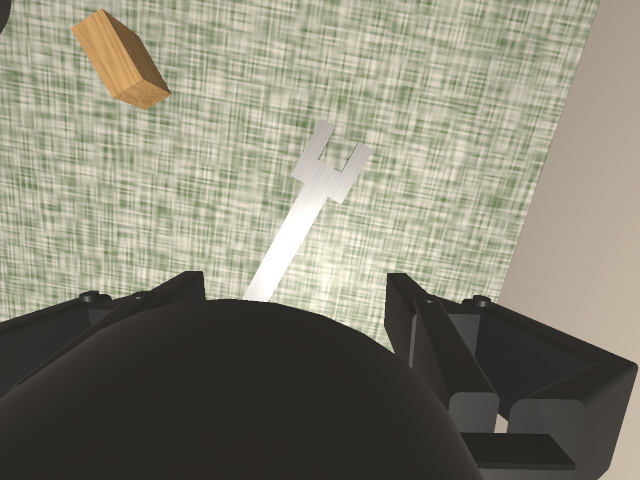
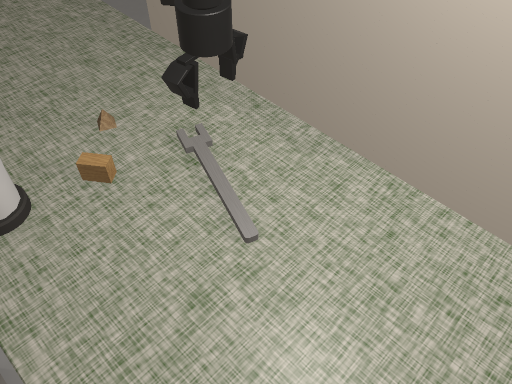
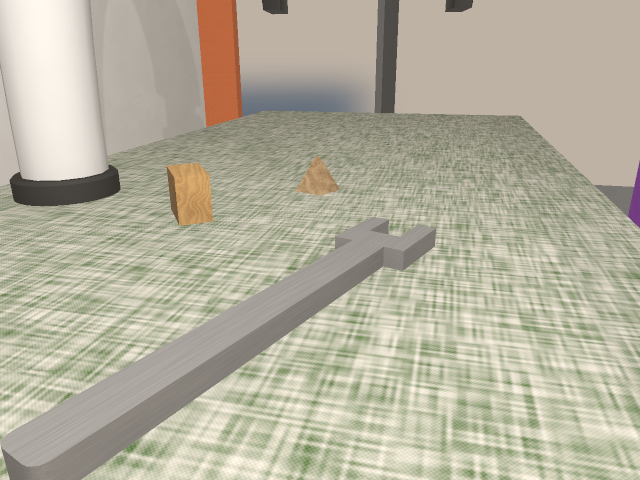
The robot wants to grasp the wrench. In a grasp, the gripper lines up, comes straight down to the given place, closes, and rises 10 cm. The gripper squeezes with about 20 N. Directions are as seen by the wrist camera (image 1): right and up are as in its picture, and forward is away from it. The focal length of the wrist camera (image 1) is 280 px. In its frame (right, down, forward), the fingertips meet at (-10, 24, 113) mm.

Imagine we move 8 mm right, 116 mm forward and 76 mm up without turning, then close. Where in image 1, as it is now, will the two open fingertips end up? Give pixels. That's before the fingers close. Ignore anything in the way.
(273, 176) and (362, 177)

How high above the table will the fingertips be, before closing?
7 mm

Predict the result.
A finger hits the wrench on the way in.
